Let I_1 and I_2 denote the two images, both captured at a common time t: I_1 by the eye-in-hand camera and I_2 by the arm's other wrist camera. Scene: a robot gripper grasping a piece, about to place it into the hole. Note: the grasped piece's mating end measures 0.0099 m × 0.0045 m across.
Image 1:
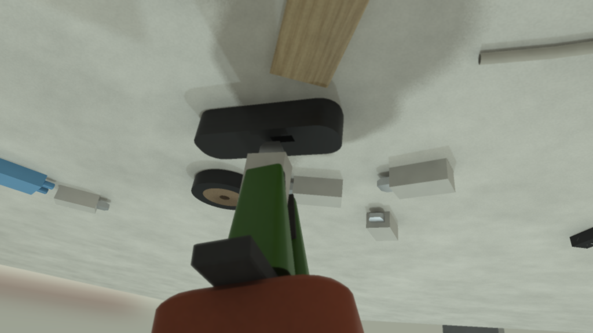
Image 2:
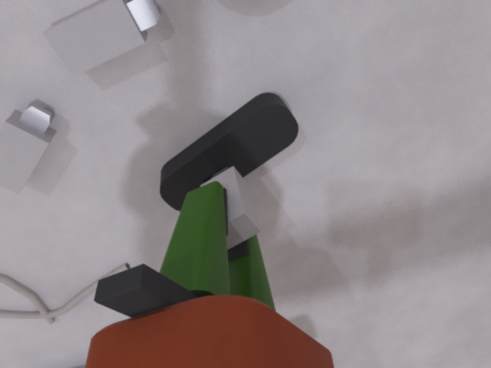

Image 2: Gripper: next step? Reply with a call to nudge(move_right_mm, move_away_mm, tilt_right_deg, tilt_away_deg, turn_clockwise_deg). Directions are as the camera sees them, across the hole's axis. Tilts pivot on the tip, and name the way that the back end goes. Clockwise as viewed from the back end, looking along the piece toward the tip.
nudge(-3.6, 3.1, 0, -3, -4)
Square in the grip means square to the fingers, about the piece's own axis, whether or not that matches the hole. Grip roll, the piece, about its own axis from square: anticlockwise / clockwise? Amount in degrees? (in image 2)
Clockwise, 1°
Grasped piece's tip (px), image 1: (273, 143)
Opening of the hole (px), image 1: (282, 139)
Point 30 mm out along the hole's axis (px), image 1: (272, 201)
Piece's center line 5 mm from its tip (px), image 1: (271, 152)
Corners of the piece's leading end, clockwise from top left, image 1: (264, 141), (279, 141), (281, 145), (266, 145)
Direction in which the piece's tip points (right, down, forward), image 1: [0.10, -0.85, 0.52]
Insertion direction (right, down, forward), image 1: [0.12, -0.87, 0.47]
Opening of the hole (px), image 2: (215, 178)
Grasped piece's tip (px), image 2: (221, 172)
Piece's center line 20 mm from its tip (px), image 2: (227, 200)
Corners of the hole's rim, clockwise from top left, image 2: (202, 181), (220, 168), (227, 175), (209, 187)
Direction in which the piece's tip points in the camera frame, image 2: [-0.16, -0.59, 0.79]
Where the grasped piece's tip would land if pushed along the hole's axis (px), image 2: (221, 171)
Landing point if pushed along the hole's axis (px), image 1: (273, 141)
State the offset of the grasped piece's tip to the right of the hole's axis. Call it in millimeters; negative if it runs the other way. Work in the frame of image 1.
-3.7
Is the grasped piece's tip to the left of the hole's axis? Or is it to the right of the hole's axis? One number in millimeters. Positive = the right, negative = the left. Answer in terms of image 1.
-3.7
